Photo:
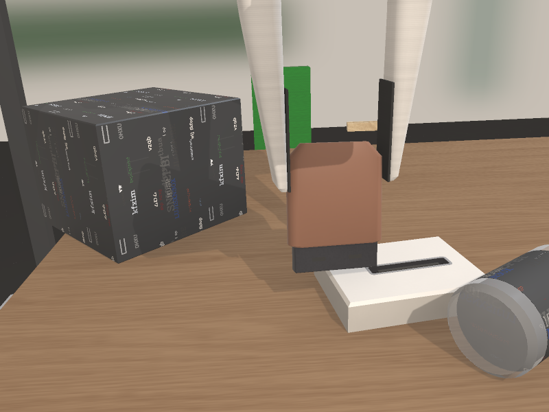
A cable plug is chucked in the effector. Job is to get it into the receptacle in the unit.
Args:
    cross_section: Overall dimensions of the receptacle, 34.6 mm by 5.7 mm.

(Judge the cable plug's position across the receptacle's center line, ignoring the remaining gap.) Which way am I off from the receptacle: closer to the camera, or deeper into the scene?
Closer to the camera.
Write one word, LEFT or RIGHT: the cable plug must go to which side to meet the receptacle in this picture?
RIGHT
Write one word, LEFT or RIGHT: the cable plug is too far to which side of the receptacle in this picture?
LEFT
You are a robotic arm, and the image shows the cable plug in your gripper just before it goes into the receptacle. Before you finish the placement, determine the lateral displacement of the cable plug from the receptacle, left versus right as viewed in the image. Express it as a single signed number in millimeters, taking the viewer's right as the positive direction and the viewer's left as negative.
-29.8 mm
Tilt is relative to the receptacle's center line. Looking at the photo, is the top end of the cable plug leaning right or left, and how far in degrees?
Left, 2°
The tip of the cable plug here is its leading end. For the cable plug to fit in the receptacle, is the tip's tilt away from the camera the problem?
No
